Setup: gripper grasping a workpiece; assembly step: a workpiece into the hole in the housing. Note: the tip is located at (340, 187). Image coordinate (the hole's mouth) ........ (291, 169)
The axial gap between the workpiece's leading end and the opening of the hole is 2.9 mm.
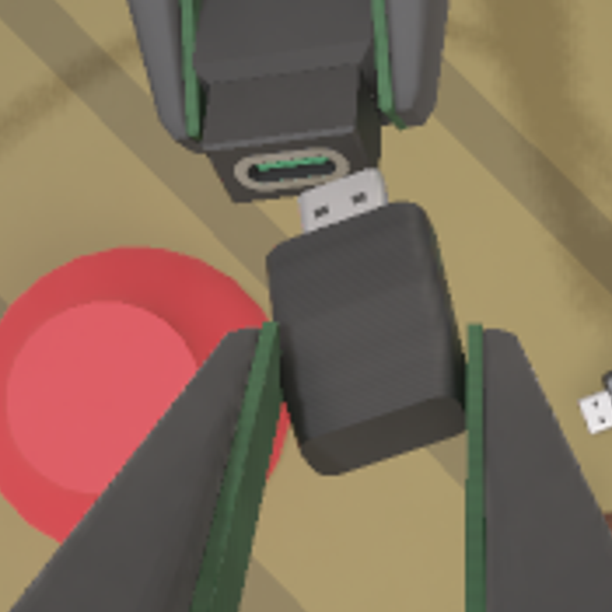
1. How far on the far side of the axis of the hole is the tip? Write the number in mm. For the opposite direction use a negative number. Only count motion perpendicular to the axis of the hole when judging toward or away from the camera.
-1.7
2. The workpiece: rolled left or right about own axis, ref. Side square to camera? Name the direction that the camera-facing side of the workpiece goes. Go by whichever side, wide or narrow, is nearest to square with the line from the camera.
Left
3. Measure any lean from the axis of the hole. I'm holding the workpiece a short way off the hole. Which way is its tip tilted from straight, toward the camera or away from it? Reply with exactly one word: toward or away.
away
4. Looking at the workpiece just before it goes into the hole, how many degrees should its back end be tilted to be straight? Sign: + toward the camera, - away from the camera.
-7°
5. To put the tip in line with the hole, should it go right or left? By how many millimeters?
4.6 mm left
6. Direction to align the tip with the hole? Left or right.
Left
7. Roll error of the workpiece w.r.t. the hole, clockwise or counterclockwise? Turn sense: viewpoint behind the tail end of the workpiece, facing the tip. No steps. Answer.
Counterclockwise
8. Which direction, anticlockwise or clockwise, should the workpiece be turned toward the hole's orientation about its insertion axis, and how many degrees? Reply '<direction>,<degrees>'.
clockwise,6
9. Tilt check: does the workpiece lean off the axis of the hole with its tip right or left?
Left
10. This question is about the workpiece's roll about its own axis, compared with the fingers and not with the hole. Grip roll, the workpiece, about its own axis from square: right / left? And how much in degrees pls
17° left
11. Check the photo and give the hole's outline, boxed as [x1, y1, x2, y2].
[246, 156, 336, 182]
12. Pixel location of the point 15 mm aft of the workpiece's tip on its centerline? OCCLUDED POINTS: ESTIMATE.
(363, 313)
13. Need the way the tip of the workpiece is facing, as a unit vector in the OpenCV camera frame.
[-0.19, -0.76, 0.62]
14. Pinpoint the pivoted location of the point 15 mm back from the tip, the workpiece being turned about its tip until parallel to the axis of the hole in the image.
(330, 325)
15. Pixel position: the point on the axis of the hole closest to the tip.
(289, 193)
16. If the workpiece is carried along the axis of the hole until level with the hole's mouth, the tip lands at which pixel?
(342, 162)
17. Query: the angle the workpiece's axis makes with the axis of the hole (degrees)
12
